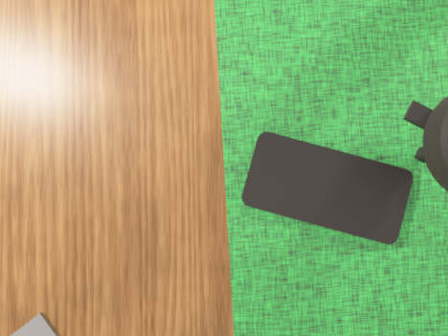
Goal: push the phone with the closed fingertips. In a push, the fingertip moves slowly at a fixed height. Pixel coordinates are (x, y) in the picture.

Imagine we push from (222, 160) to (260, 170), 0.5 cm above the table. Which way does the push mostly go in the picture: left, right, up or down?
right

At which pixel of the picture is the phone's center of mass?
(327, 187)

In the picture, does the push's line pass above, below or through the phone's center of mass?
Through it

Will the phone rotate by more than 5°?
No
